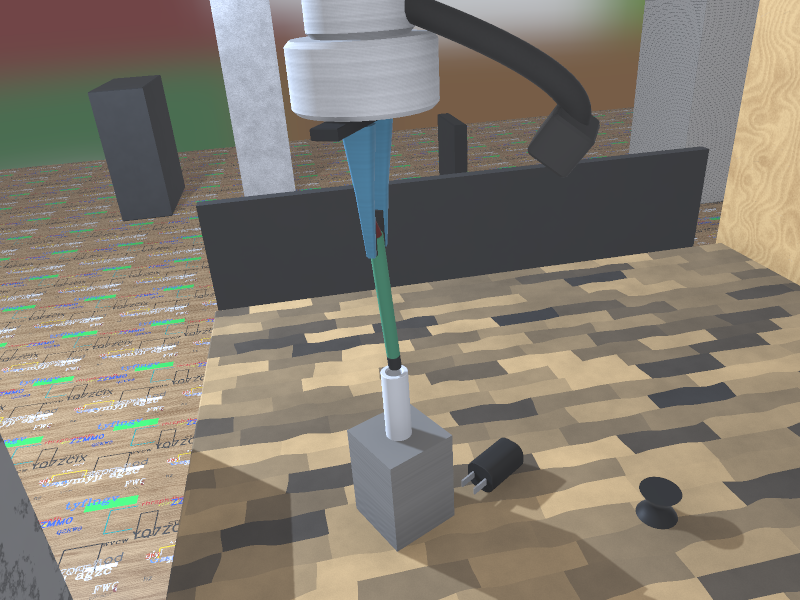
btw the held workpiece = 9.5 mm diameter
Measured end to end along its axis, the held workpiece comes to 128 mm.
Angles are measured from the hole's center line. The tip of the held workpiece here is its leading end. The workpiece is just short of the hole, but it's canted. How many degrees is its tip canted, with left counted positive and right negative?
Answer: -3°
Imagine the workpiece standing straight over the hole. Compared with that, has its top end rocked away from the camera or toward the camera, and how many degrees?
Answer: Toward the camera, 14 degrees.
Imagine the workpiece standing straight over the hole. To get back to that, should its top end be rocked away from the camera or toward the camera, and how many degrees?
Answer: Away from the camera, 14 degrees.
